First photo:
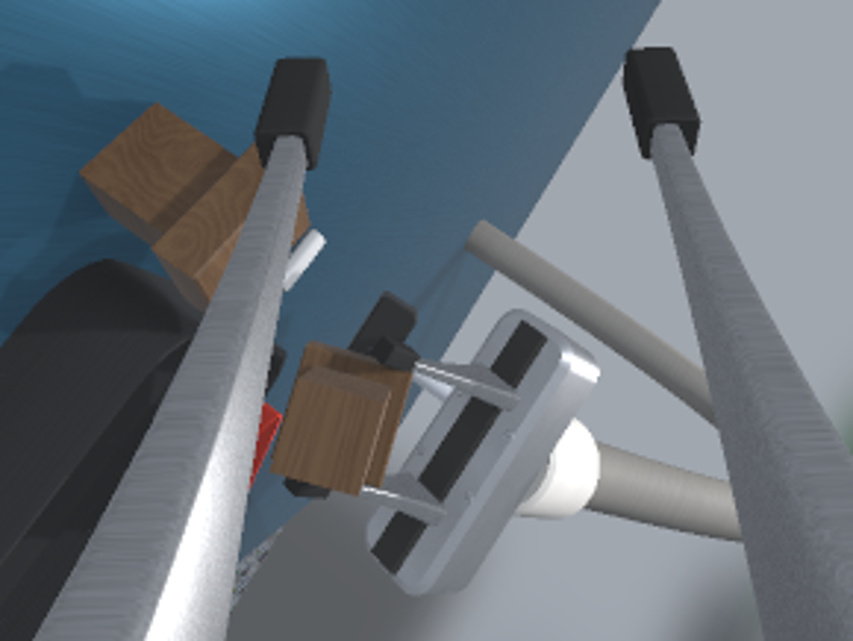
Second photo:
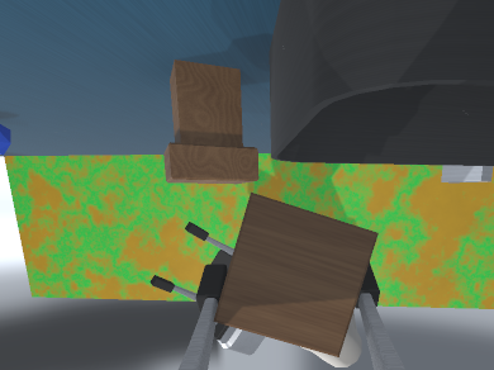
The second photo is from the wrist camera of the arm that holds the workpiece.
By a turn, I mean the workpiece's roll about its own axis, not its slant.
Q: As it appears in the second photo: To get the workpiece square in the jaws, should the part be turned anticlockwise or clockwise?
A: Anticlockwise

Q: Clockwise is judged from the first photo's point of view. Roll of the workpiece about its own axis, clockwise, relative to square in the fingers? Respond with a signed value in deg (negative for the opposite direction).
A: -19

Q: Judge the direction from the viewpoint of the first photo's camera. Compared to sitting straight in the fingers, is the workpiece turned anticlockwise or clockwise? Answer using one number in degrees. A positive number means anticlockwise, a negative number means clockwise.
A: 19
